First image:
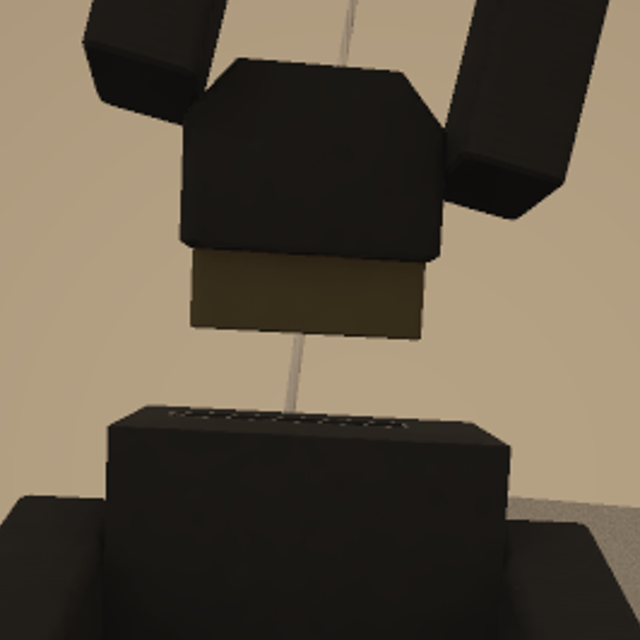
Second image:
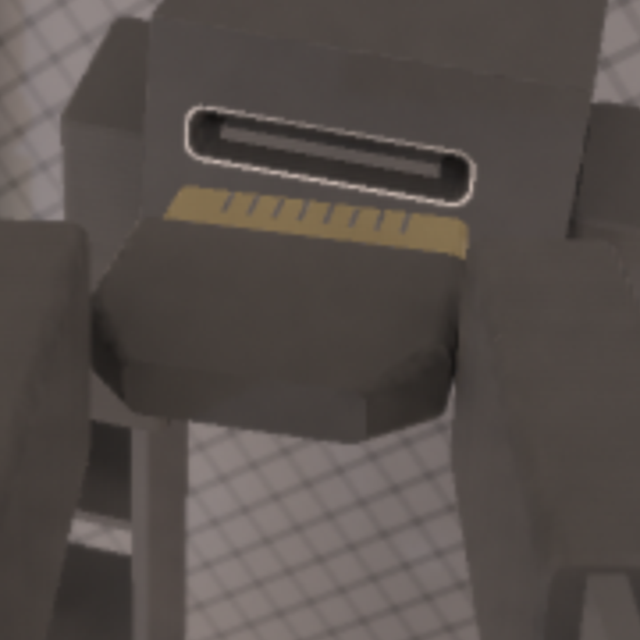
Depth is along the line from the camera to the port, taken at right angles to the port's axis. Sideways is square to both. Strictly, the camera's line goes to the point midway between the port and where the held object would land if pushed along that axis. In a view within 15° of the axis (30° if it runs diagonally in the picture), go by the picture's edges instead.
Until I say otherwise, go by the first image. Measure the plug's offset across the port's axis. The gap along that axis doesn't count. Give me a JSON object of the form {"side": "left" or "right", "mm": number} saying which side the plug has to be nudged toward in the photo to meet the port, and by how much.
{"side": "left", "mm": 1.5}
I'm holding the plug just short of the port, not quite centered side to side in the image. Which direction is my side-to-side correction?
Leftward.
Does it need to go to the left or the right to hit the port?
left
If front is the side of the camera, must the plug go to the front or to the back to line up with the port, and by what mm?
To the back, 1.5 mm.
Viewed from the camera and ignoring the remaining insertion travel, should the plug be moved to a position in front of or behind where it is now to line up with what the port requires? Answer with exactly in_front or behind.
behind
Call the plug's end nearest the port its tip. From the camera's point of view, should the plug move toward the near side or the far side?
Toward the far side.
